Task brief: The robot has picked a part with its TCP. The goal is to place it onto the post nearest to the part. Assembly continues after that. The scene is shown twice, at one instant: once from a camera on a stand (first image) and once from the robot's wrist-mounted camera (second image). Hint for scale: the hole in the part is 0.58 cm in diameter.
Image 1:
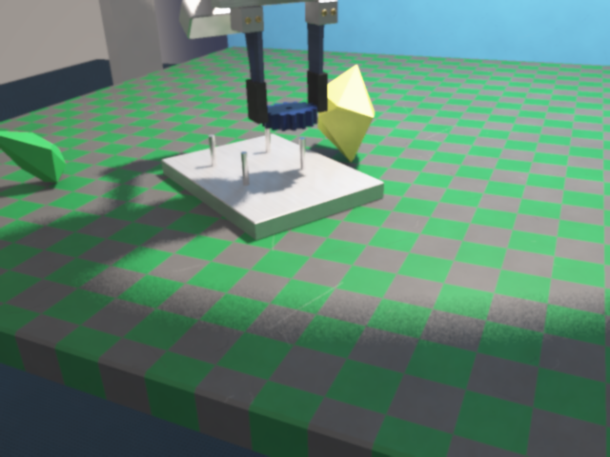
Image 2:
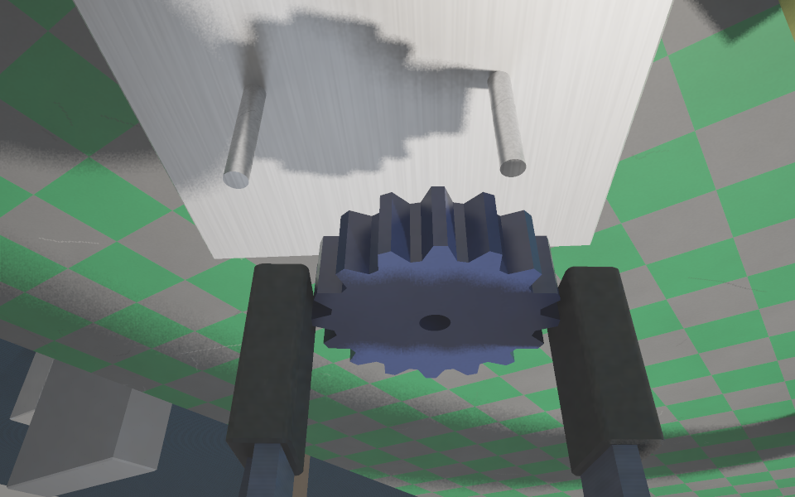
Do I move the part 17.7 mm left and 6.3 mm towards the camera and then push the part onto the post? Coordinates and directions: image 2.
No. That move goes the wrong way. Tilt the part's tail end 2° away from the camera, pivoting on its leading end. Move the part 17.7 mm right and 6.3 mm towards the camera. Then push it straight on.
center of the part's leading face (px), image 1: [290, 123]
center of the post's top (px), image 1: [302, 138]
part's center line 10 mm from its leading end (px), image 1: [289, 111]
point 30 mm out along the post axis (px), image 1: [301, 103]
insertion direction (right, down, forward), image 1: [0.03, 0.89, 0.46]
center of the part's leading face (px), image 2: [432, 267]
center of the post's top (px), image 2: [513, 168]
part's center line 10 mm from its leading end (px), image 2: [434, 310]
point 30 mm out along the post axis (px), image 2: [533, 295]
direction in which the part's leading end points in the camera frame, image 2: [0.01, -0.79, 0.62]
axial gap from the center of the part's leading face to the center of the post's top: 17.9 mm
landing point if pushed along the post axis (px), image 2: [429, 198]
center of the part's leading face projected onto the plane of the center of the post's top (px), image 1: [290, 144]
